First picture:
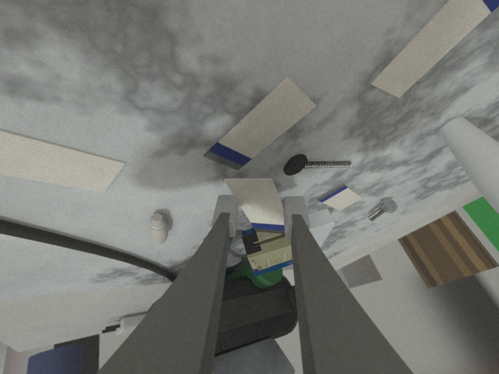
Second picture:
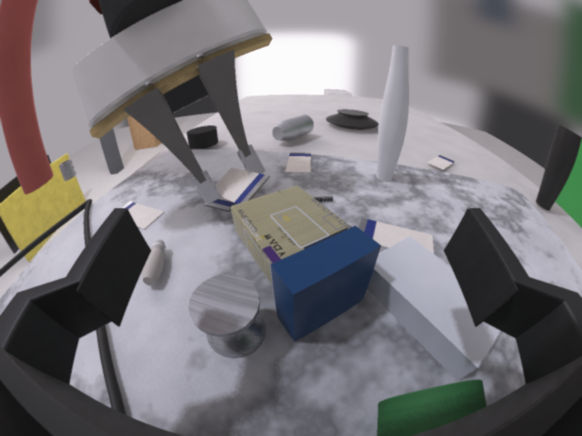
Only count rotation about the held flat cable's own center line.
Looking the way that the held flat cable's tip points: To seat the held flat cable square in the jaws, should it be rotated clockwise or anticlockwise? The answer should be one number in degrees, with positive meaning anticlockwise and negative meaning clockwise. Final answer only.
13
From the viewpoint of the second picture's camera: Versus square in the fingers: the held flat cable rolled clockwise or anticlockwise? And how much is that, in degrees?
anticlockwise, 13°
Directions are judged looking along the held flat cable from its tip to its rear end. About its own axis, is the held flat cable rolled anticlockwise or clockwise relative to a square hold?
anticlockwise
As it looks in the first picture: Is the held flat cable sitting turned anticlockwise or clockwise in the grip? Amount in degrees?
clockwise, 13°
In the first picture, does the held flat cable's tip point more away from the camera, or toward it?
away
